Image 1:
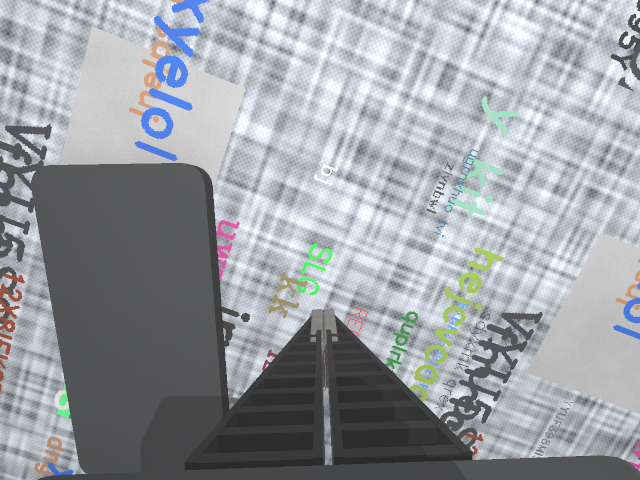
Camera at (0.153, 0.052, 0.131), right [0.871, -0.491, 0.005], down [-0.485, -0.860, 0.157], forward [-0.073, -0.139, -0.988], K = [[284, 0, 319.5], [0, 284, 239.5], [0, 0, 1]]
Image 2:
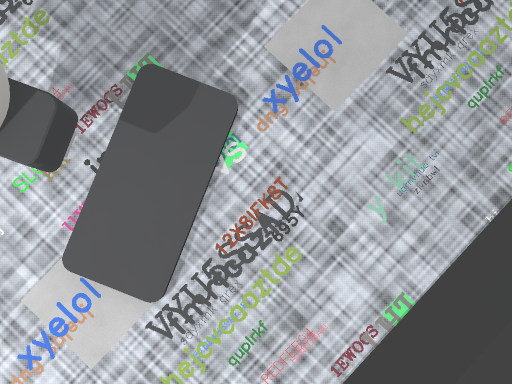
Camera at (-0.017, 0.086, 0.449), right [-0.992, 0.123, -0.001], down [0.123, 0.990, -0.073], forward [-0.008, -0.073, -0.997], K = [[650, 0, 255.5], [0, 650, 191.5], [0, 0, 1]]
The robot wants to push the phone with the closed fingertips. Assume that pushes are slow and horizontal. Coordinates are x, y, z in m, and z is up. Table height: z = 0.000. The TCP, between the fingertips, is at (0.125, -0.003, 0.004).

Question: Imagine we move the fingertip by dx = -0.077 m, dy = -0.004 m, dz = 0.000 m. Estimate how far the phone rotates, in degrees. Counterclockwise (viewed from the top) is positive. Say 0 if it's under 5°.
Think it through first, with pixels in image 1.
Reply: The push goes from (323, 326) to (192, 404).
In image 1, it goes mostly left.
The center of mass is at (142, 330).
The push's line passes below the center of mass.
Pushing left, below the center of mass, turns it clockwise.
Answer: -16

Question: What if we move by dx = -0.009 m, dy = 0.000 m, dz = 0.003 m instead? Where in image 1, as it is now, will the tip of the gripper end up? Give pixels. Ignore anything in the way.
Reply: (306, 338)
